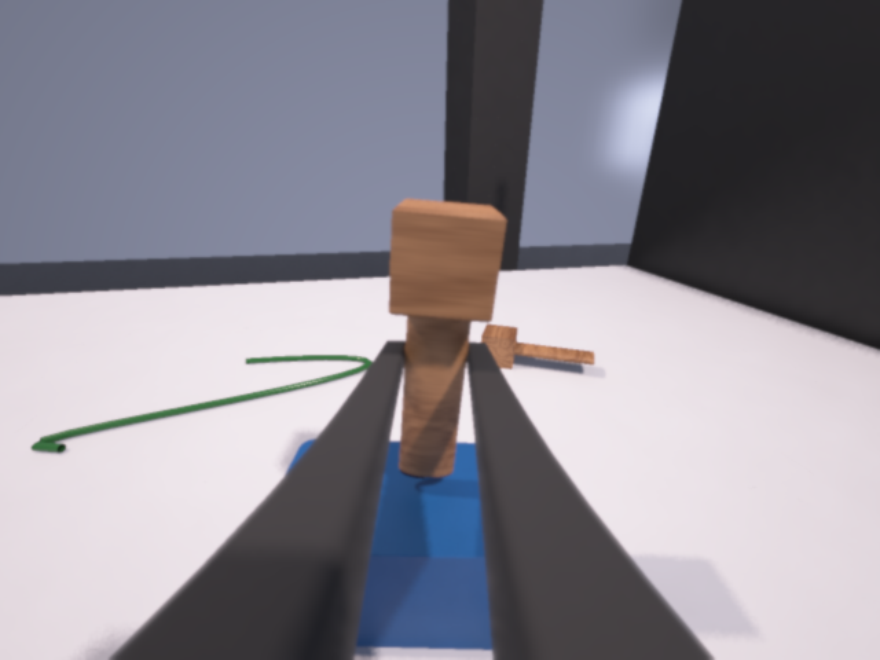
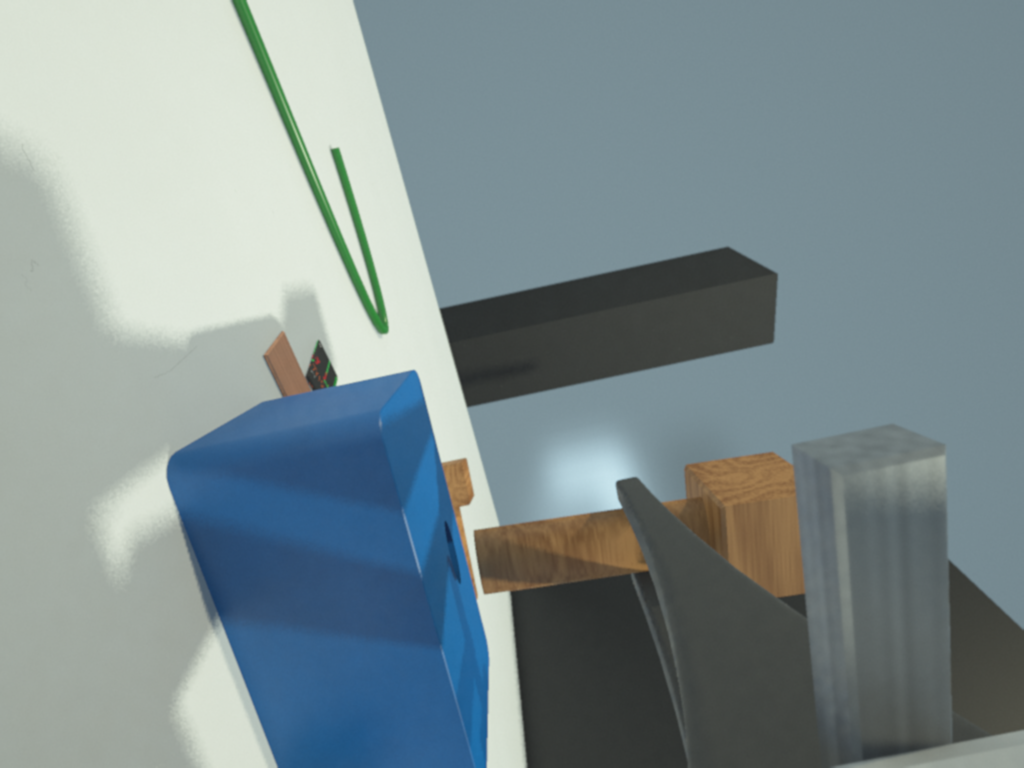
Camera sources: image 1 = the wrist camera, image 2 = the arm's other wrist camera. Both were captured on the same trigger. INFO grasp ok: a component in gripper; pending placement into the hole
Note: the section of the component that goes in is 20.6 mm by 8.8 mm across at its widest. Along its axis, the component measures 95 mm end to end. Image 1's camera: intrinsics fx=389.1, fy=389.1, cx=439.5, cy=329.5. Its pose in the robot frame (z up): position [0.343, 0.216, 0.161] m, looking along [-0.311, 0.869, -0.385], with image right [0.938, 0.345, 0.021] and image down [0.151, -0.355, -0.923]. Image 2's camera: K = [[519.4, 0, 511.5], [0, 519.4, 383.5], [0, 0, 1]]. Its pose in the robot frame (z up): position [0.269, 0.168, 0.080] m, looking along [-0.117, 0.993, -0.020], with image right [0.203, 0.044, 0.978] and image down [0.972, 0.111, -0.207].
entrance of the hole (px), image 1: (426, 470)
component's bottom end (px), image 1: (426, 468)
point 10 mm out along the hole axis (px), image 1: (426, 450)
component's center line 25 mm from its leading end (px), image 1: (430, 412)
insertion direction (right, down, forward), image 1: [-0.02, 0.92, 0.38]
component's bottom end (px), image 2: (479, 562)
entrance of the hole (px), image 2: (452, 552)
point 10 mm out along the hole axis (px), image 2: (484, 546)
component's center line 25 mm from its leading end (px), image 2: (564, 550)
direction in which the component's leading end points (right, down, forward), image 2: [-0.99, 0.15, 0.01]
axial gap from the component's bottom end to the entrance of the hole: 0.85 cm
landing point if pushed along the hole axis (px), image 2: (450, 568)
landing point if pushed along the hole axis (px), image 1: (425, 485)

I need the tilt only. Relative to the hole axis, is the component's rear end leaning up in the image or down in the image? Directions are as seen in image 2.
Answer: down

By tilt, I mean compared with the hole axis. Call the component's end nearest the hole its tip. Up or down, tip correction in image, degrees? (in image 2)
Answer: Down 3.1°

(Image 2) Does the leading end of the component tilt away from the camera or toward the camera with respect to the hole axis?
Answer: toward

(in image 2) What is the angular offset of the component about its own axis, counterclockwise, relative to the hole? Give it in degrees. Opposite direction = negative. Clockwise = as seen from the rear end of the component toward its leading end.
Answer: 0.0

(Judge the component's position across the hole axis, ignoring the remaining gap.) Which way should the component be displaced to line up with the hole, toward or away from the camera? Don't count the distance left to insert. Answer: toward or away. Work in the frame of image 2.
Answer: away

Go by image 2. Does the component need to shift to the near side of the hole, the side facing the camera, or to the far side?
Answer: far
